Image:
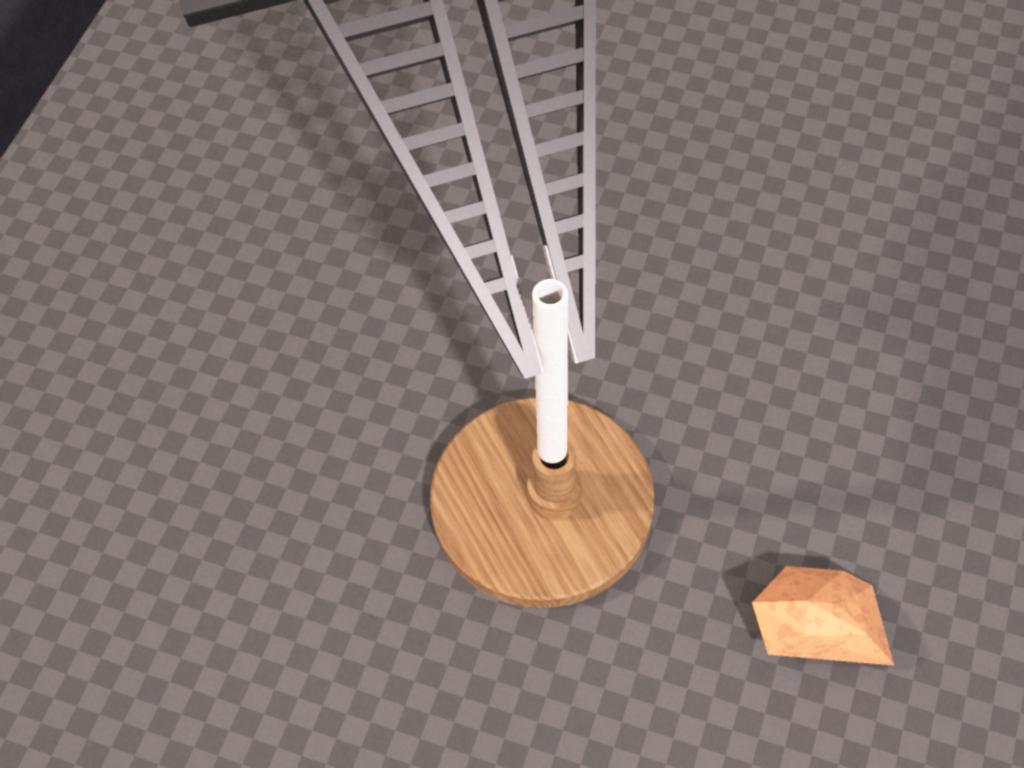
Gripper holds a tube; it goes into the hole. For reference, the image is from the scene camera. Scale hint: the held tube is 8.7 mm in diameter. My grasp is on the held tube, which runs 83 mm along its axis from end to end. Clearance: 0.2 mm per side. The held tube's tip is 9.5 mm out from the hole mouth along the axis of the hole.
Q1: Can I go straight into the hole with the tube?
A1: No. Move the tube 0.5 mm to the right and 2.7 mm away from the viewer. Then guide it straight in.
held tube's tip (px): [552, 449]
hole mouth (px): [554, 456]
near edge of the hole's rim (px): [554, 469]
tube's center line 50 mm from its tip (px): [551, 363]
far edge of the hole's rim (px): [553, 443]
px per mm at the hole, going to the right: 3.3
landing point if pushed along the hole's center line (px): [552, 464]
